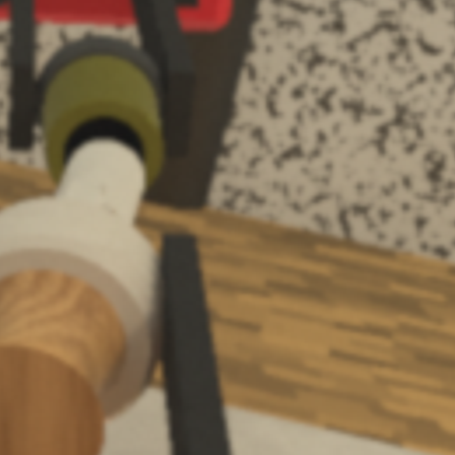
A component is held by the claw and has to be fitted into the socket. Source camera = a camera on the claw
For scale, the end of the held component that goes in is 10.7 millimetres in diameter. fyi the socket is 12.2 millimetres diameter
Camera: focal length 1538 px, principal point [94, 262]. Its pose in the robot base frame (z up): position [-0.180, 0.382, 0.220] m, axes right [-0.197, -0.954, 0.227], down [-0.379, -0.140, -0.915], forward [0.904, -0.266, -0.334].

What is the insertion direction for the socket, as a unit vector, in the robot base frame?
[0.98, -0.15, 0.12]

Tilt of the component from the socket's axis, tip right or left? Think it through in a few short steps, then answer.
Tip at [106, 175]
50 mm back along its center line: [41, 354]
If it were straight, that would be at [121, 364]
The difference has a component of 78.8 px left
At about 9.11 px/mm, that's 78.8 / 9.11 = 8.6 mm
Its rear end leans asin(8.6 / 50) = 10° that way, so its tip points right
=> Right

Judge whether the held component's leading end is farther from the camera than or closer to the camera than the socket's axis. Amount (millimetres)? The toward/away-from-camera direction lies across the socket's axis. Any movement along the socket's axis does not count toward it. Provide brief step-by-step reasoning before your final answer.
Tip at [106, 175], socket at [103, 154]
Gap along the axis ≈ 12.9 mm
Pushed straight in, it lands at [103, 139]
Its miss has a component of 15.1 px closer to the camera
Scale that way ≈ 6.29 px/mm
Offset = 15.1 / 6.29 = 2.4 mm
=> 2.4 mm closer

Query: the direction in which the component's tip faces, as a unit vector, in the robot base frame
[0.94, -0.32, 0.14]

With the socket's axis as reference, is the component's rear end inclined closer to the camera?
Yes

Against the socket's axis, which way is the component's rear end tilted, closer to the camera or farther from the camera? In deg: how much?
2° closer

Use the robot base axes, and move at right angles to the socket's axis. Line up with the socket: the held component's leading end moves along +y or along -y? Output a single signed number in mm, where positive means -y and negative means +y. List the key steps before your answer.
Move right ≈ -0.1 mm, along [-0.18, -0.94, 0.30]
Move farther from the camera ≈ 2.4 mm, along [0.07, -0.32, -0.94]
y: -0.1 × -0.94 + 2.4 × -0.32 = -0.7 mm
=> 0.7

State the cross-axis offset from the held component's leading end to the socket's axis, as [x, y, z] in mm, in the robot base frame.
[0.2, -0.7, -2.3]

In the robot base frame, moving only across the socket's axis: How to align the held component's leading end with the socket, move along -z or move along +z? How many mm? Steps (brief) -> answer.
Move right ≈ -0.1 mm, along [-0.18, -0.94, 0.30]
Move farther from the camera ≈ 2.4 mm, along [0.07, -0.32, -0.94]
z: -0.1 × 0.3 + 2.4 × -0.94 = -2.3 mm
=> 2.3 mm -z

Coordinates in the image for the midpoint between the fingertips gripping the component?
[57, 287]

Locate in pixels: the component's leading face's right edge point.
[142, 175]

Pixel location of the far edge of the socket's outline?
[106, 191]

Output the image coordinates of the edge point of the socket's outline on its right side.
[145, 150]

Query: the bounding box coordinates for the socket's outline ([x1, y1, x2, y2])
[62, 115, 145, 191]

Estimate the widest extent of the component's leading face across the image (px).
73

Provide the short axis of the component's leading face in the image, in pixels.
66

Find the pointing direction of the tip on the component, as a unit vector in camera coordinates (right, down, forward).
[0.15, -0.44, 0.88]

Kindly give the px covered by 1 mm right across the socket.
6.8
